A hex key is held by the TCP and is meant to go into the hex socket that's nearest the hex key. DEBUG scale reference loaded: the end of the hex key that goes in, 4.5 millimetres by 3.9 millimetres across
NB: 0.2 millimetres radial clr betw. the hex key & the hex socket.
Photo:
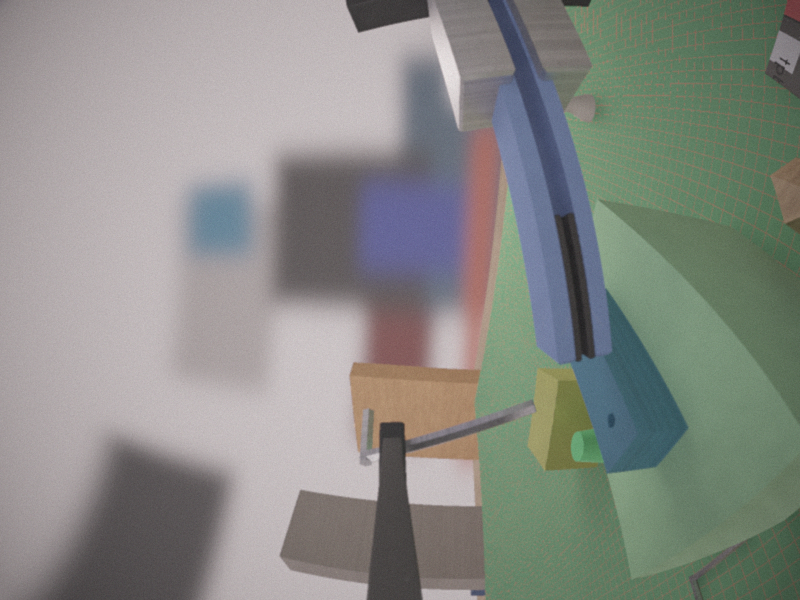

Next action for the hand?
Swing the hex key's back end 20° toward the top of the picture and 17° to the near side, pivoting on its tip. Move the hex key 5.0 mm toward the bottom of the picture and 3.2 mm to the near side. Then push it straight in.
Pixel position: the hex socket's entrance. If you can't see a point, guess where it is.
(610, 420)
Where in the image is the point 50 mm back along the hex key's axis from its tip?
(377, 454)
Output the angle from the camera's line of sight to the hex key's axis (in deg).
88°
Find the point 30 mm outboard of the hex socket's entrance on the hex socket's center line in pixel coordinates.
(516, 423)
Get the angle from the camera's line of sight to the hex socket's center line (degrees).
60°
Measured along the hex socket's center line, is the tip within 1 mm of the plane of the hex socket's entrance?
No
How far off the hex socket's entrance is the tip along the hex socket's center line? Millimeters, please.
23.7 mm
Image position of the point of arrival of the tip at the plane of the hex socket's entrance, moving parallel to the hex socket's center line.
(605, 404)
